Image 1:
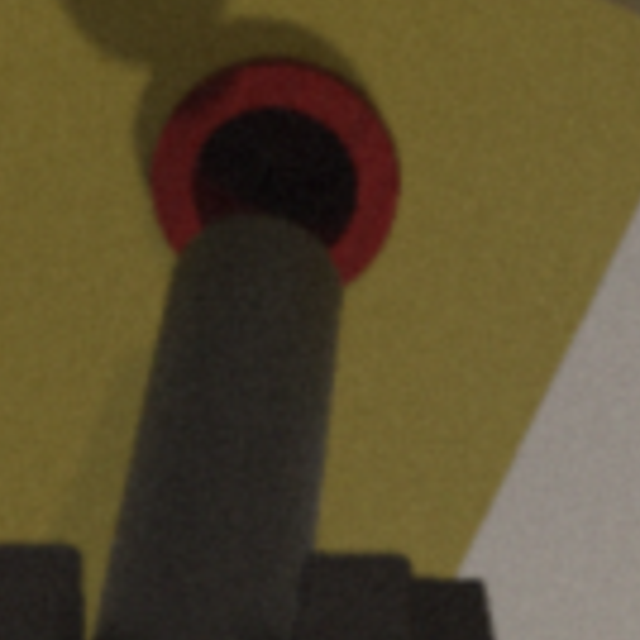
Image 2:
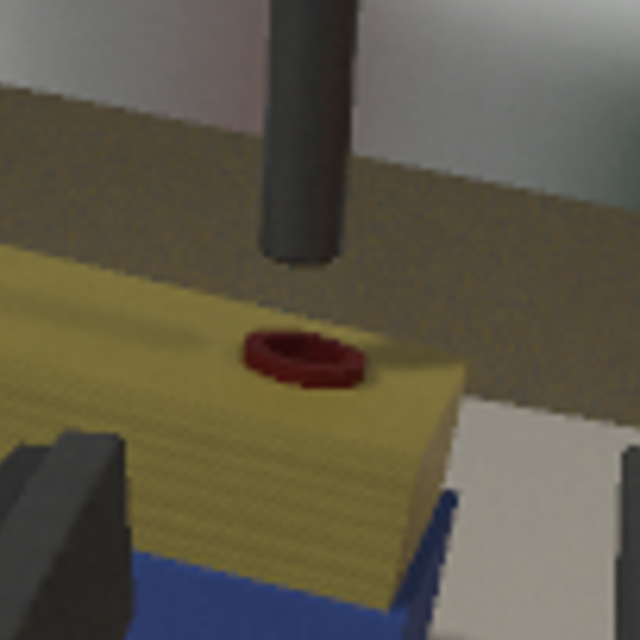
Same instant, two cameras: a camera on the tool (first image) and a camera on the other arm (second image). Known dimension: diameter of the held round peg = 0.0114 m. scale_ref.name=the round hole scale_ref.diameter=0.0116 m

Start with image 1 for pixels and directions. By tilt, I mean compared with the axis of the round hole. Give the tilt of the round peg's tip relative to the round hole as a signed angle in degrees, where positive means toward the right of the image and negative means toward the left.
-2°

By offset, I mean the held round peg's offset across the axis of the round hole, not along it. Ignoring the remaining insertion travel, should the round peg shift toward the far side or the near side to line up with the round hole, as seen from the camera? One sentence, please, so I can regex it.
It should shift toward the near side.

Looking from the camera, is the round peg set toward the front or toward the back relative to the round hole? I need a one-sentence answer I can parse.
It is set toward the back.

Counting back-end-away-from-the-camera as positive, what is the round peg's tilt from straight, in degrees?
7 degrees

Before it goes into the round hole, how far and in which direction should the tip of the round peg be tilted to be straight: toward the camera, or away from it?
7° away from the camera

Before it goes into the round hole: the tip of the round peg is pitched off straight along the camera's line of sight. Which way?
Toward the lens
